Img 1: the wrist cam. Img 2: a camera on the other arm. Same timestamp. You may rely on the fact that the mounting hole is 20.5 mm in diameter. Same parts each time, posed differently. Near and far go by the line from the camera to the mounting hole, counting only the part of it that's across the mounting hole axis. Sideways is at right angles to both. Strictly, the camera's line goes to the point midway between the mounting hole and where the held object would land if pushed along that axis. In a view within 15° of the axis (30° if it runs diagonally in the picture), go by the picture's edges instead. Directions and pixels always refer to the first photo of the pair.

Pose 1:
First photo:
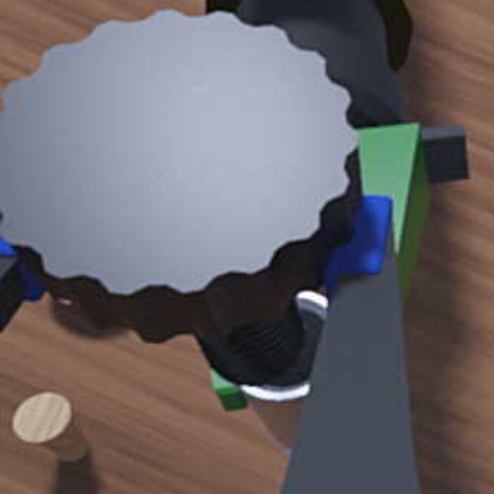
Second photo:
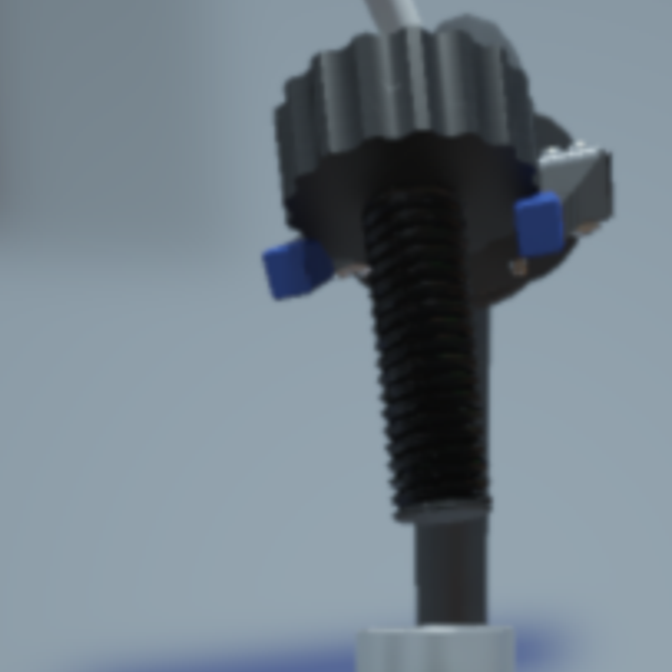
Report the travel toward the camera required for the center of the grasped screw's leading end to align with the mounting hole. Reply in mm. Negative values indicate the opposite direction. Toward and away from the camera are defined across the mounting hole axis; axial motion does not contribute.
-7.4

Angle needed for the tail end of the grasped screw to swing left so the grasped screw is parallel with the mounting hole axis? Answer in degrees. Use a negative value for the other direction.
3.8

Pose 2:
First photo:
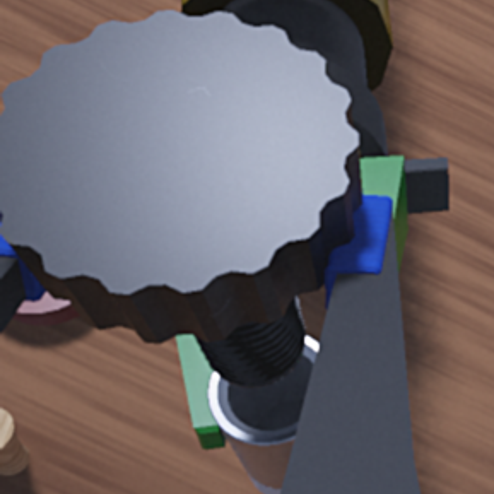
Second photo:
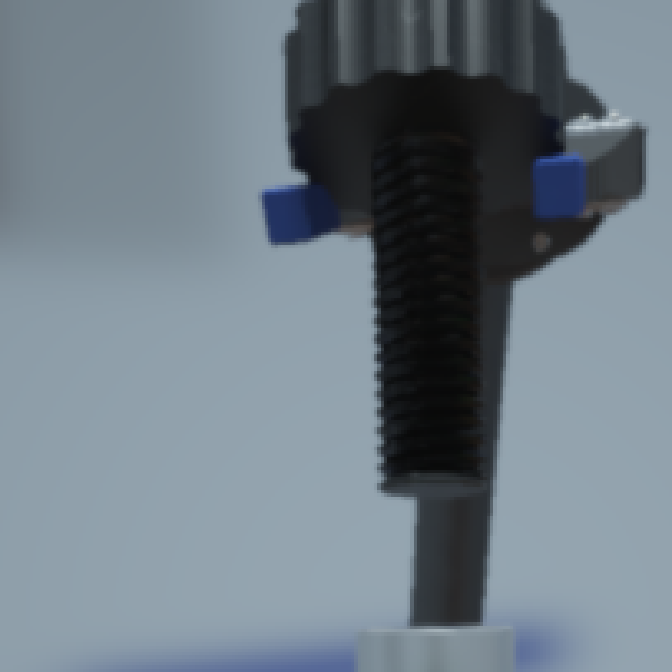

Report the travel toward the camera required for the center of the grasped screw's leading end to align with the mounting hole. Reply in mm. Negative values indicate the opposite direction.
0.0

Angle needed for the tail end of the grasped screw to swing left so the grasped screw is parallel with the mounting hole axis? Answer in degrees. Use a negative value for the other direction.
0.0

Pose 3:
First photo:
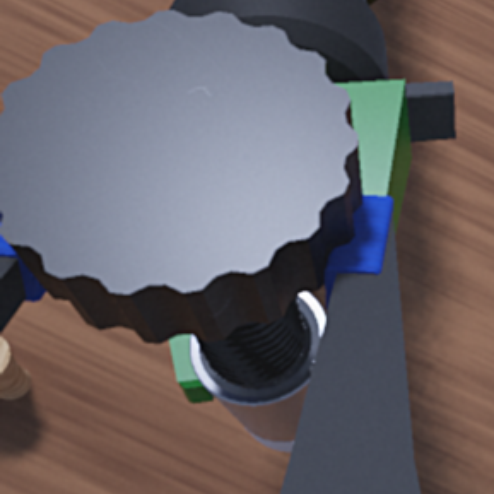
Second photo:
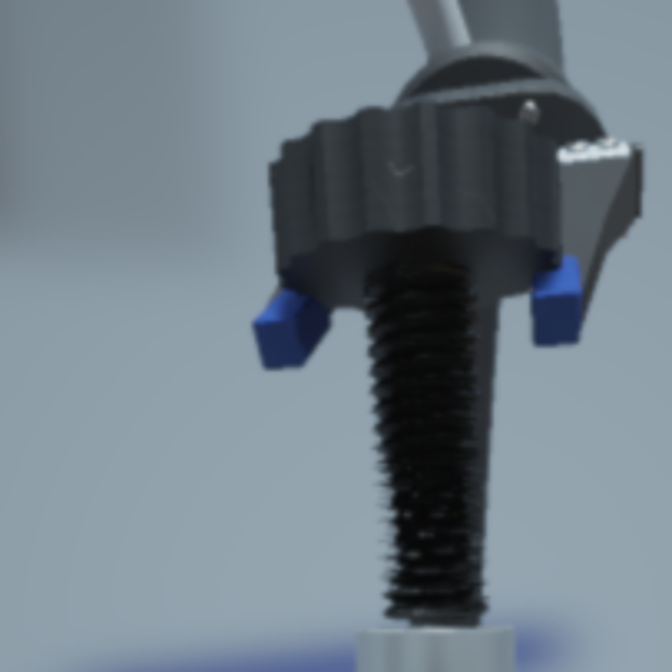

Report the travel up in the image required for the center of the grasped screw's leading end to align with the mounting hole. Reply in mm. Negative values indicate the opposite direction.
1.8

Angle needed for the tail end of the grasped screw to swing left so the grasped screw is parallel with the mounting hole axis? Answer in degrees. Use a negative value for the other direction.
0.6

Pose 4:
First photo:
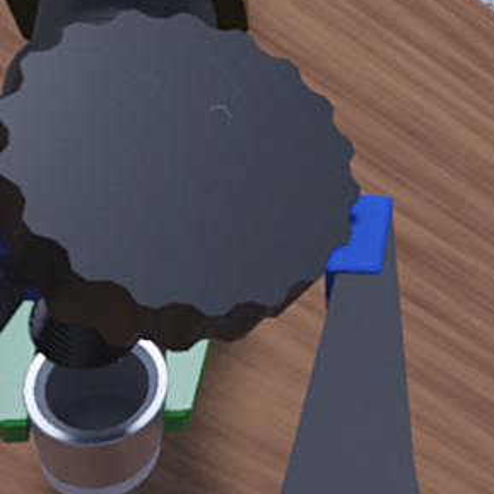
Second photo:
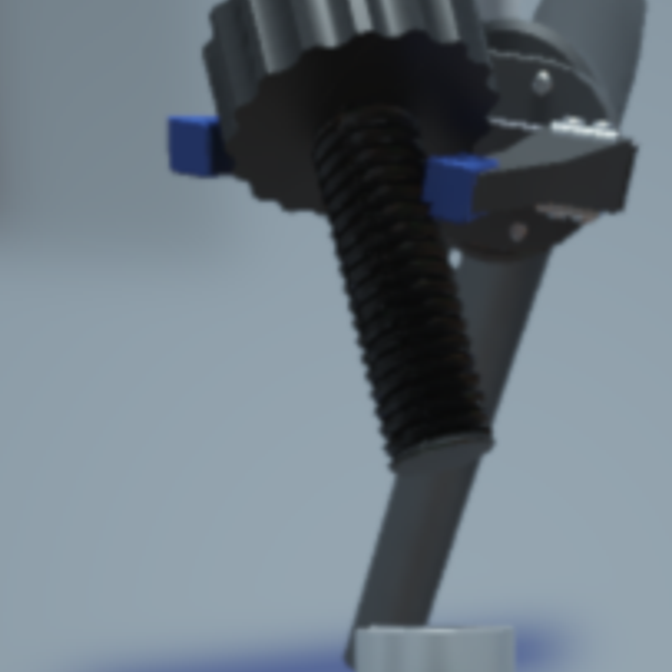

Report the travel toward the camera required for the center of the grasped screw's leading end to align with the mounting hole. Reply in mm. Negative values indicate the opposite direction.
2.6

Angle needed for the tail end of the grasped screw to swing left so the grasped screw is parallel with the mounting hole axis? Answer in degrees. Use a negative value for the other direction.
12.3
